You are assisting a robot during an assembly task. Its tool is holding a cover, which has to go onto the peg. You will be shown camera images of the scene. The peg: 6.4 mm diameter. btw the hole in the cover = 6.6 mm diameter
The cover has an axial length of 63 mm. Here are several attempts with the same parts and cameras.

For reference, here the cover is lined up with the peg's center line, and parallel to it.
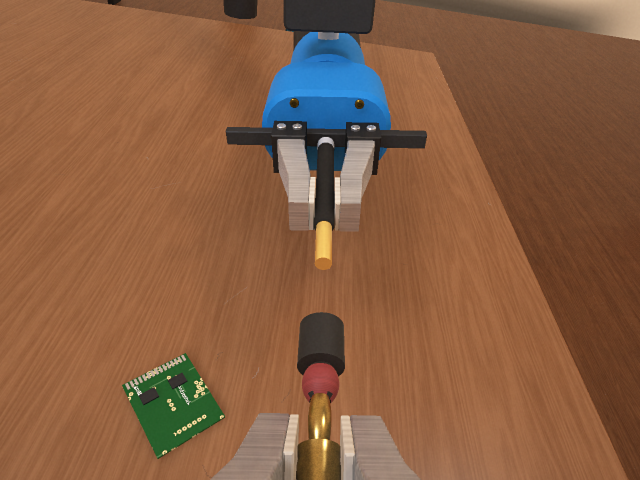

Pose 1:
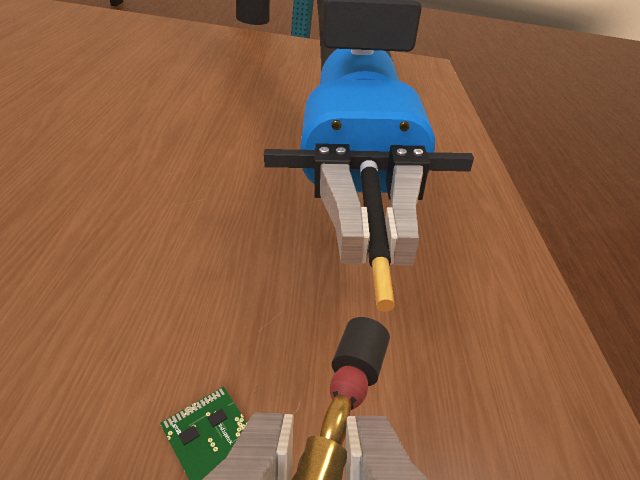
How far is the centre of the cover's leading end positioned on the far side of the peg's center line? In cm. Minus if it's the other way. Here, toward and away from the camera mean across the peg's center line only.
-0.55
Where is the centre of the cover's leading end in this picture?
(368, 331)
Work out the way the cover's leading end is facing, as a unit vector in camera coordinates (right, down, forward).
[0.35, -0.61, 0.71]

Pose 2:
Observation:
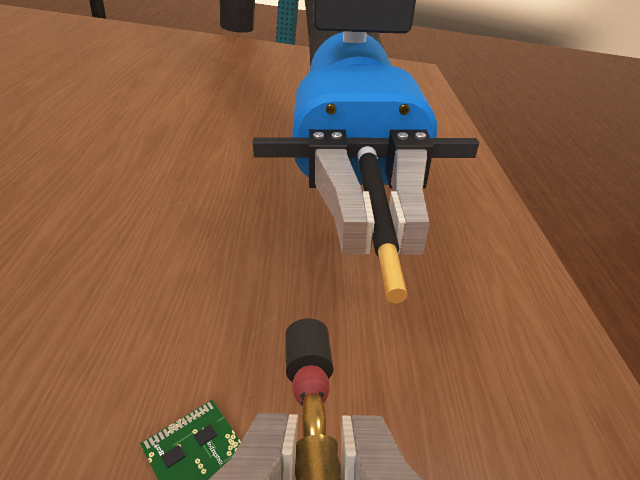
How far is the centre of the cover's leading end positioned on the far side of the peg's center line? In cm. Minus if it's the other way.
+1.31
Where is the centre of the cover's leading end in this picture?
(306, 333)
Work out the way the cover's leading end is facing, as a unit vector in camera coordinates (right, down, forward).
[-0.08, -0.56, 0.82]

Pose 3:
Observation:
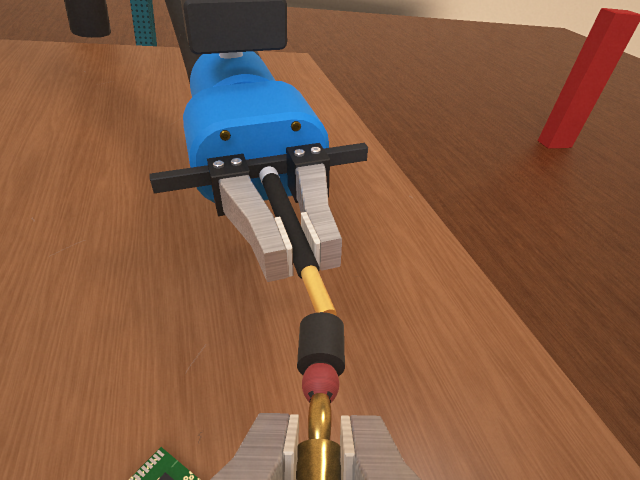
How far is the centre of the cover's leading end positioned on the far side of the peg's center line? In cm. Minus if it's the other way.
-0.22
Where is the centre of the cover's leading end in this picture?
(321, 325)
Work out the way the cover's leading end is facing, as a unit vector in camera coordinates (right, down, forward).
[0.02, -0.65, 0.76]

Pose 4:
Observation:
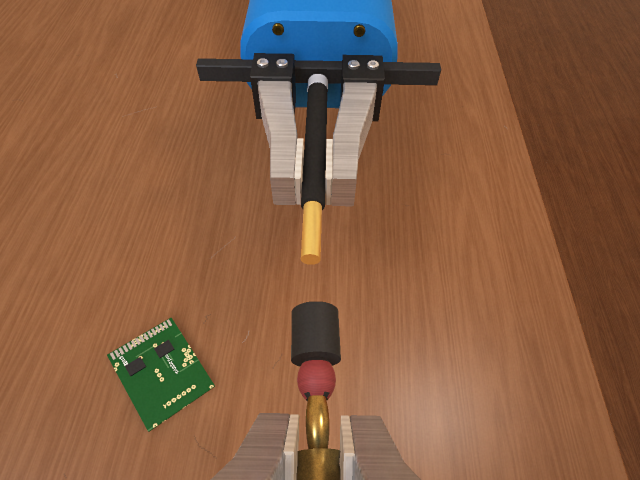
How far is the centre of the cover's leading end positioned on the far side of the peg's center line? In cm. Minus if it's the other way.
+0.22
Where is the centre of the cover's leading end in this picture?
(314, 311)
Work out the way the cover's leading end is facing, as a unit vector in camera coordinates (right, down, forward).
[-0.03, -0.83, 0.56]
